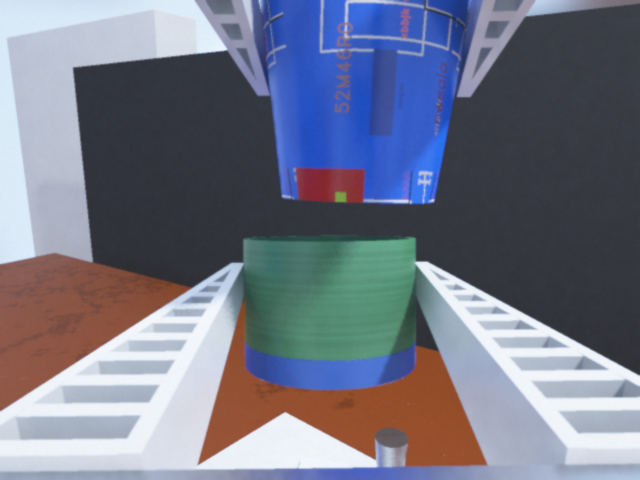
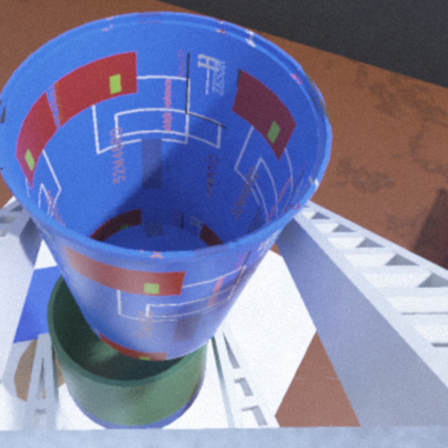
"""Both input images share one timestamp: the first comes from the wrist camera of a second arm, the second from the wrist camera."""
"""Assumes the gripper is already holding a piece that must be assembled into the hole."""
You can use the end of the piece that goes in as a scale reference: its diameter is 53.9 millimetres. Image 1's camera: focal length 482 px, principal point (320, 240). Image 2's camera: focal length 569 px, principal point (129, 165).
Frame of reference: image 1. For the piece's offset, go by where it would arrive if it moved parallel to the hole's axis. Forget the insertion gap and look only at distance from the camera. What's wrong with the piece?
Too close to the camera.

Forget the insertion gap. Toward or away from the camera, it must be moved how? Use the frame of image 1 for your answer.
Away from the camera

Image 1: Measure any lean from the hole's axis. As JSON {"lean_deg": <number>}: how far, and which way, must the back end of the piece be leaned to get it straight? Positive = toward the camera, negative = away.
{"lean_deg": -5}

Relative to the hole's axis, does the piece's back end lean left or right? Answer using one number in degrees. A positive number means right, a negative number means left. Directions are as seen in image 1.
2

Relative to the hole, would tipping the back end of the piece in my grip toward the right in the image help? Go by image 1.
No
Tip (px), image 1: (357, 199)
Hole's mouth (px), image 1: (329, 238)
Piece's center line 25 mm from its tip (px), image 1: (359, 128)
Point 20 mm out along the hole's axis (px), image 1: (329, 183)
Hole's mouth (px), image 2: (128, 305)
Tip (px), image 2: (154, 285)
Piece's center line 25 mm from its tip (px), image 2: (155, 249)
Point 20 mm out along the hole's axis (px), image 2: (124, 276)
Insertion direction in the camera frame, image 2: [0.06, 0.69, 0.72]
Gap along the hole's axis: 0.014 m
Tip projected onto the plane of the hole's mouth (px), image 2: (155, 306)
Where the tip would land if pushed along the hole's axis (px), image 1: (357, 238)
